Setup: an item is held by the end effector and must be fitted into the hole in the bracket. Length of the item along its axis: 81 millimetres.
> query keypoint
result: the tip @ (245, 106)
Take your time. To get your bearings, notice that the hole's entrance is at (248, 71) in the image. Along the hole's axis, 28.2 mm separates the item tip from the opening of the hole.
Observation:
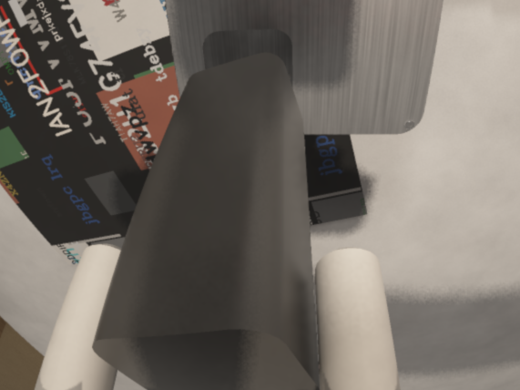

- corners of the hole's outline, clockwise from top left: (200, 31), (292, 28), (292, 108), (210, 109)
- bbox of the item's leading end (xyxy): [180, 47, 307, 156]
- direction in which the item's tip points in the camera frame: [-0.04, -0.64, 0.77]
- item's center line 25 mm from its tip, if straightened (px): (235, 157)
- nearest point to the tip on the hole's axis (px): (239, 111)
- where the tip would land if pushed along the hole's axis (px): (253, 67)

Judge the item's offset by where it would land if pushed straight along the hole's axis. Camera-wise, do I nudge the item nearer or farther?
farther

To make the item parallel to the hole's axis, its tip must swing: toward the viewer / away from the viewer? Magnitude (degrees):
0 degrees

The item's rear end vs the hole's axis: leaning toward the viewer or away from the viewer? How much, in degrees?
0 degrees

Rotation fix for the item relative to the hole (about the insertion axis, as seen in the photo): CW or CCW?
CW

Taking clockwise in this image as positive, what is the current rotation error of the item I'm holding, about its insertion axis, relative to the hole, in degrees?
-15°

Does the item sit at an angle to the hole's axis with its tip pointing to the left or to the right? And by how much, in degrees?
left, 1 degree

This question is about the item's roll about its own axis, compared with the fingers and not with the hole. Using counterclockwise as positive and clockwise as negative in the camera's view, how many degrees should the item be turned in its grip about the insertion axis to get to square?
-15°

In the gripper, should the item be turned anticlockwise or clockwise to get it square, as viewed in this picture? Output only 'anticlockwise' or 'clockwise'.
clockwise
